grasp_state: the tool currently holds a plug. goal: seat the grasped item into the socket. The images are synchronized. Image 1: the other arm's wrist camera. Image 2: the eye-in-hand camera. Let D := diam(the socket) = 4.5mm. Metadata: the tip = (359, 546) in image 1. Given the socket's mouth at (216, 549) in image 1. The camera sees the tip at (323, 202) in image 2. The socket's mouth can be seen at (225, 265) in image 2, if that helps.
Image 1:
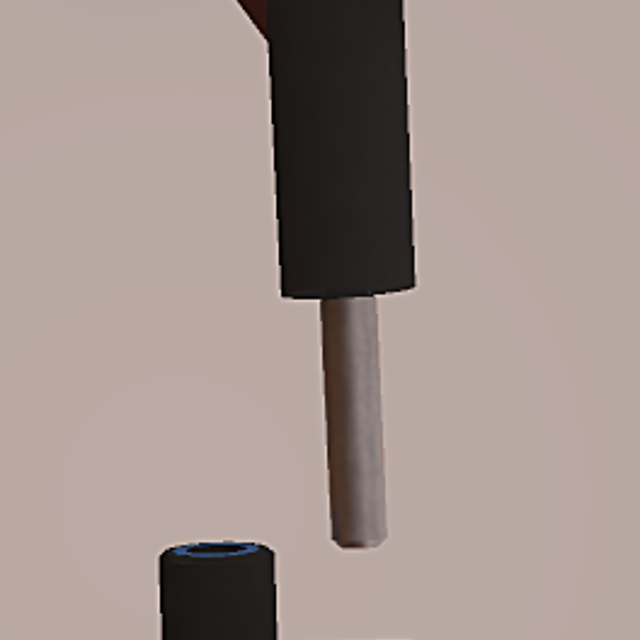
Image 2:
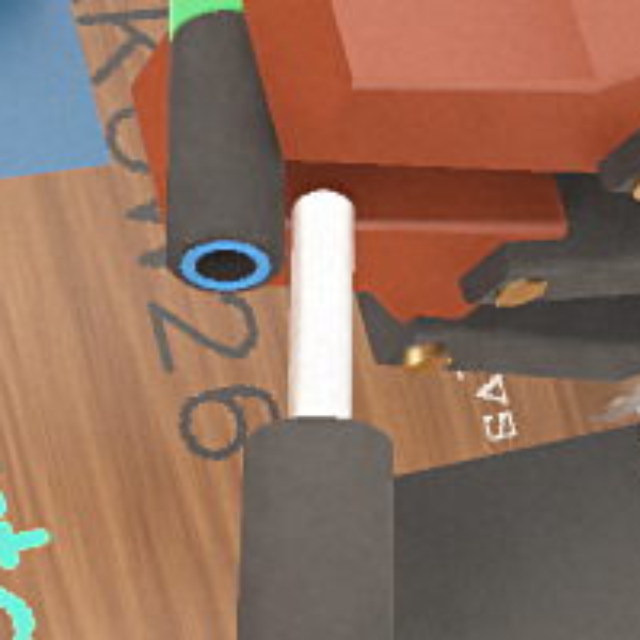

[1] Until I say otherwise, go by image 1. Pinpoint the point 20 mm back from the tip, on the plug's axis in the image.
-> (346, 262)

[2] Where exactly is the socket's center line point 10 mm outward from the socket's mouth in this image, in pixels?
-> (211, 413)

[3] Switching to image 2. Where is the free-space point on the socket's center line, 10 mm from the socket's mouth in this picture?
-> (225, 391)

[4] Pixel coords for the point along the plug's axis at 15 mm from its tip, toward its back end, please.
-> (319, 405)

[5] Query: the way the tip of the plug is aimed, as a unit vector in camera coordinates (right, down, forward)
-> [0.03, -0.93, 0.36]

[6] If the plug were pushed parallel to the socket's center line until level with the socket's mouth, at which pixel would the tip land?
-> (323, 200)

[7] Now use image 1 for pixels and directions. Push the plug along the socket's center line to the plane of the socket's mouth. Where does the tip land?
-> (359, 549)

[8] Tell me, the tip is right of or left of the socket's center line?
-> right

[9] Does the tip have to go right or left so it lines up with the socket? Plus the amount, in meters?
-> 0.010 m left

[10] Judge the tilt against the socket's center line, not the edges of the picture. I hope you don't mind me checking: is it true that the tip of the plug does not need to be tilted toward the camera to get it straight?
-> Yes

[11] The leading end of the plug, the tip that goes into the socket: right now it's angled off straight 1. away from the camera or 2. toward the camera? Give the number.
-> 2

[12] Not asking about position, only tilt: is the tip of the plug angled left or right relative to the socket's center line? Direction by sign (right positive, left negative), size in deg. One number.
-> 1

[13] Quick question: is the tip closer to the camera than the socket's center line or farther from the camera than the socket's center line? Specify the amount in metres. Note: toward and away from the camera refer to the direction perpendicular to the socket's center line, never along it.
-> 0.002 m closer

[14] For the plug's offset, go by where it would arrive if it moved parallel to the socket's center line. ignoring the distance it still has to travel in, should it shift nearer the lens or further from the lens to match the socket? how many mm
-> further from the lens, 2 mm

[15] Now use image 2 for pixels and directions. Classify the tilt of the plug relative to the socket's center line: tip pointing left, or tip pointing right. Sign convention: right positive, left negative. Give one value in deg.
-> 2
